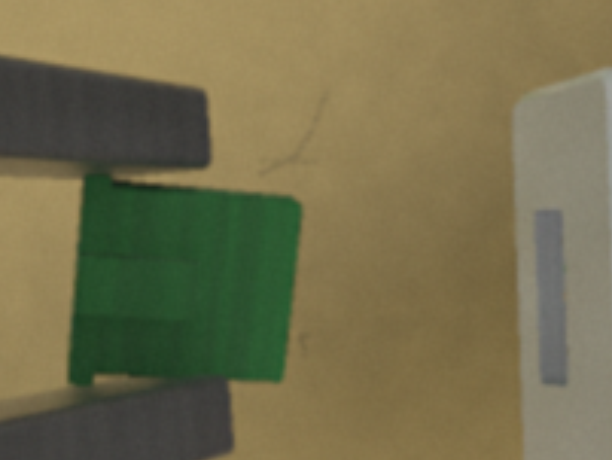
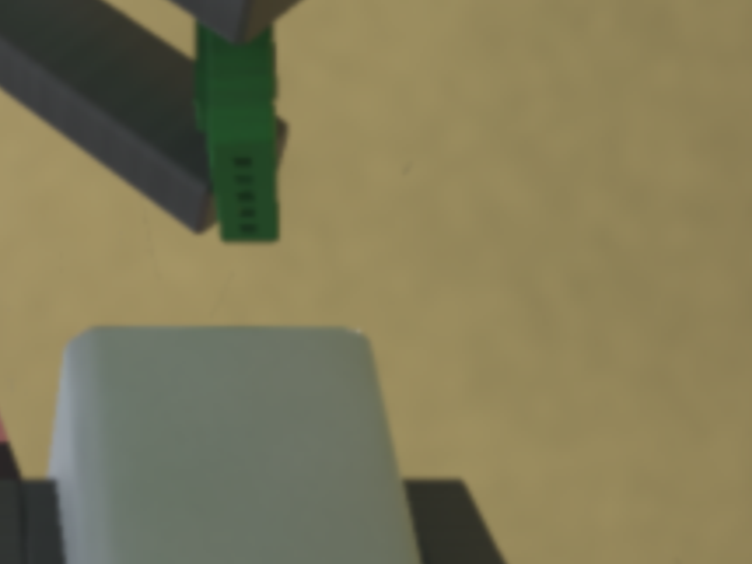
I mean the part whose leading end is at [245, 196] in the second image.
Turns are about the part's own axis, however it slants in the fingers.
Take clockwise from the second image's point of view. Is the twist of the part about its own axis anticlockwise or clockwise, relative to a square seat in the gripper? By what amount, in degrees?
12° anticlockwise
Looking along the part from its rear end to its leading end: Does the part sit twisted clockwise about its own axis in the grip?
Yes
